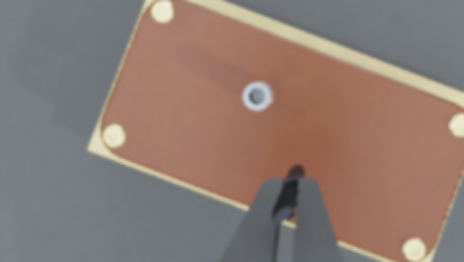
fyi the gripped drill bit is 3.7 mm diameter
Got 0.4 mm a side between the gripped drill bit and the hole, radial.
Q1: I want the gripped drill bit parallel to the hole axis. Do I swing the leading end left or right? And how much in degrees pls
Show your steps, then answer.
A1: Leading end at (297, 172)
50 mm back along its center line: (282, 215)
If it were straight, that would be at (292, 214)
The difference has a component of 9.6 px left
At about 6.37 px/mm, that's 9.6 / 6.37 = 1.5 mm
Its back end leans asin(1.5 / 50) = 2° that way, so its leading end points right
Final answer: left, 2°

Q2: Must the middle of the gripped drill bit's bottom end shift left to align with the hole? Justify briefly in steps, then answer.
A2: Leading end at (297, 172), hole at (257, 96)
Gap along the axis ≈ 24.9 mm
Pushed straight in, it lands at (298, 159)
Its miss has a component of 41.7 px right
Scale that way ≈ 3.92 px/mm
Offset = 41.7 / 3.92 = 10.6 mm
Final answer: yes

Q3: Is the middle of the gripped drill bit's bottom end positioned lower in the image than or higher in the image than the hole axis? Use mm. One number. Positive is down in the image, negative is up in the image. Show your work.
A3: Leading end at (297, 172), hole at (257, 96)
Gap along the axis ≈ 24.9 mm
Pushed straight in, it lands at (298, 159)
Its miss has a component of 63.2 px down in the image
Scale that way ≈ 3.93 px/mm
Offset = 63.2 / 3.93 = 16.1 mm
Final answer: 16.1

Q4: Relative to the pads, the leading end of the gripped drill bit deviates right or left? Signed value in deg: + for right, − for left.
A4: 0
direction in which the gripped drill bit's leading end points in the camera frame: [0.00, 0.02, 1.00]
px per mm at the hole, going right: 3.9
